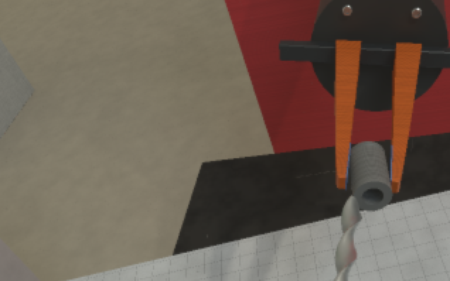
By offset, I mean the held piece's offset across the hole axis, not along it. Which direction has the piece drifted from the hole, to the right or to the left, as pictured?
It has drifted to the left.
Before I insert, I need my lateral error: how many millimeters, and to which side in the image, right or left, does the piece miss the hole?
7.5 mm, left
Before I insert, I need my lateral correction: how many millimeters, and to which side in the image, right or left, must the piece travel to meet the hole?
7.5 mm, right
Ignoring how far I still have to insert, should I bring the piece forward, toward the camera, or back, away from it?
I should bring it forward.
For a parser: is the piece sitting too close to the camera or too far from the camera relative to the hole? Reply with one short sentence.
It is too far from the camera.
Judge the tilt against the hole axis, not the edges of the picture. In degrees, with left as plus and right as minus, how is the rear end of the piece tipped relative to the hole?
+10°
